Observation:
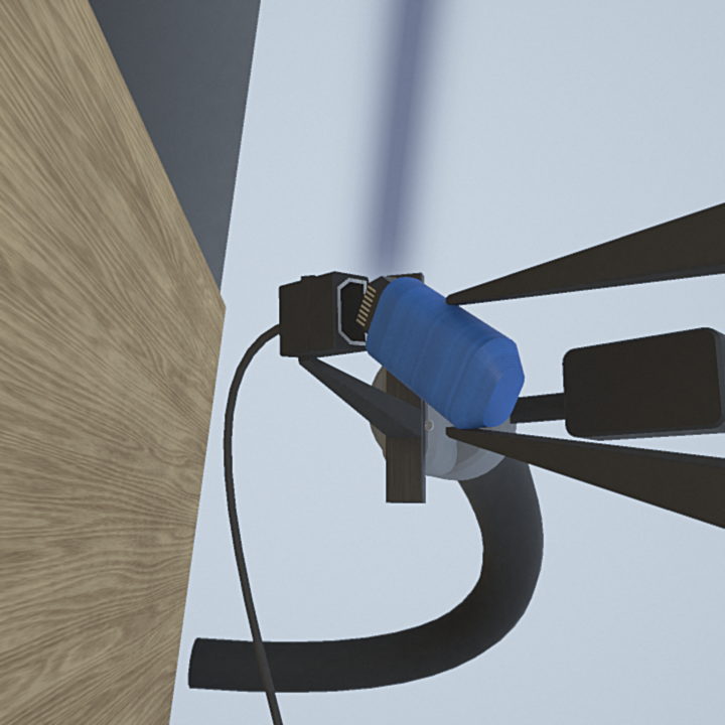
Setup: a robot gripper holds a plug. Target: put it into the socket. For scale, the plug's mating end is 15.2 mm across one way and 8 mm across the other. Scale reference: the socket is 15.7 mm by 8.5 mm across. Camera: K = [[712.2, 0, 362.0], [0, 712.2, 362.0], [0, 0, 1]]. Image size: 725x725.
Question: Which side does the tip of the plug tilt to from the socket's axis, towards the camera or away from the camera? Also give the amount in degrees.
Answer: away, 13 deg
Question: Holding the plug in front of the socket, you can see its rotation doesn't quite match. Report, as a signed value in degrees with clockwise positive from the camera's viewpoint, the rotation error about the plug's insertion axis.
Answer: -2 degrees
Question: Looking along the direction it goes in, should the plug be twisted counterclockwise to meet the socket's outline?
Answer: No.
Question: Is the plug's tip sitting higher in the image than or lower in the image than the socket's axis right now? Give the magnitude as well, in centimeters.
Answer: higher, 0.09 cm
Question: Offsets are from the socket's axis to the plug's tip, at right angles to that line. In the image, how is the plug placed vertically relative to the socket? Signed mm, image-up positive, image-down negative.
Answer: +0.9 mm
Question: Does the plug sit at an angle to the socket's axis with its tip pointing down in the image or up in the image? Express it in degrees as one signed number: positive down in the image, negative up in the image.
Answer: -30
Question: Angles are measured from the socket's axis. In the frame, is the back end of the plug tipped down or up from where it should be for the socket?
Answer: down
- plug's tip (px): (373, 303)
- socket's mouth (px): (352, 311)
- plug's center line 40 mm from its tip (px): (476, 378)
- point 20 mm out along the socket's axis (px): (408, 300)
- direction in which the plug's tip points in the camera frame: [-0.54, -0.46, 0.70]
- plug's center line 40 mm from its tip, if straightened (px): (503, 276)
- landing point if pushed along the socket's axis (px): (353, 307)
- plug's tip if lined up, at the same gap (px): (373, 307)
